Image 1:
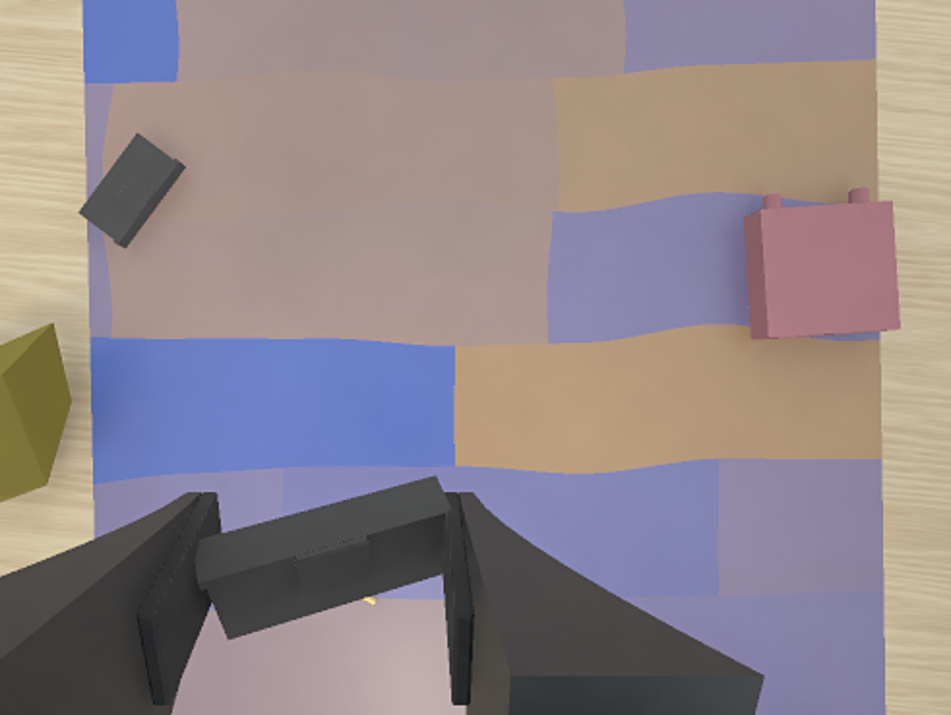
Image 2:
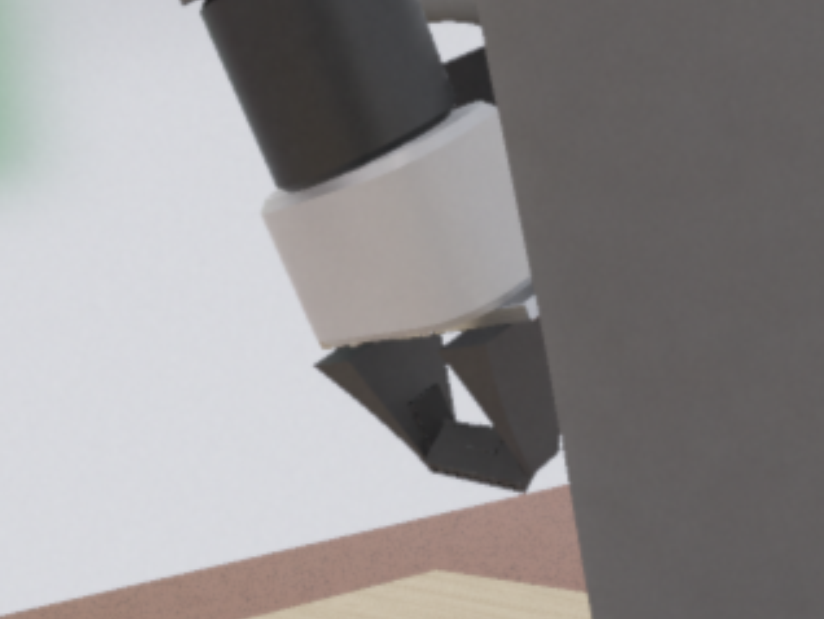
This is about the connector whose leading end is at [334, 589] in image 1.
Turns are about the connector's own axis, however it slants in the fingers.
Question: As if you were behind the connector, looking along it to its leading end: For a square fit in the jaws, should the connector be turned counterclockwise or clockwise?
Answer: clockwise

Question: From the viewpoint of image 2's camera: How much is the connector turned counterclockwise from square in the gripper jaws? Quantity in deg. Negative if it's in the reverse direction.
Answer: -19

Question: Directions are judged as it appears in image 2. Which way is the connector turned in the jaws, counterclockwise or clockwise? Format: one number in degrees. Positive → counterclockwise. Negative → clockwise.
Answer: -19

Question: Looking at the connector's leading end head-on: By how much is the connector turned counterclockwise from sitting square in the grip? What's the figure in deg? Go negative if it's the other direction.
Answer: -19
